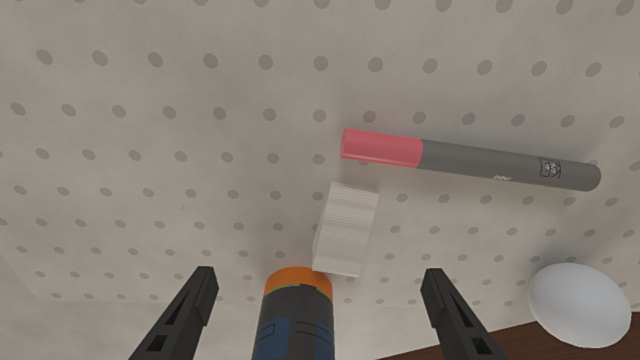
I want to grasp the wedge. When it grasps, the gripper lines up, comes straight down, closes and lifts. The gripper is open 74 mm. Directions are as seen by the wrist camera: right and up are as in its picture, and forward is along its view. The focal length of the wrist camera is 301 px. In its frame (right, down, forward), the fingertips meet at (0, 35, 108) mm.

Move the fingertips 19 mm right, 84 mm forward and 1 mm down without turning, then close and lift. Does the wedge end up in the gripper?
Yes

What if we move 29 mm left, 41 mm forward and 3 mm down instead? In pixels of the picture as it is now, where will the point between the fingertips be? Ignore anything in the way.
(261, 257)

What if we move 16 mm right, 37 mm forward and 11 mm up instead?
(352, 229)

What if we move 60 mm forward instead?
(319, 242)

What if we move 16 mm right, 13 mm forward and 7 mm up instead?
(358, 251)
